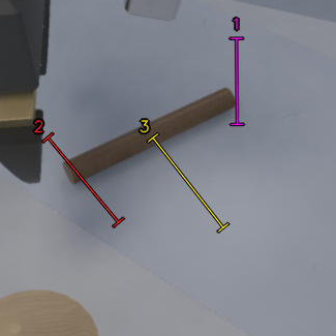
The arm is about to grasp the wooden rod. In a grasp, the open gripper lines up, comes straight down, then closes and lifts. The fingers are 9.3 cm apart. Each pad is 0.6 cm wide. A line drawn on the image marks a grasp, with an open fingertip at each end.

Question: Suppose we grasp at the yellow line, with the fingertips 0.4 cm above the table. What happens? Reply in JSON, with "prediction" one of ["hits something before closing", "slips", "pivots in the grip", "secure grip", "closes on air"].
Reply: {"prediction": "hits something before closing"}
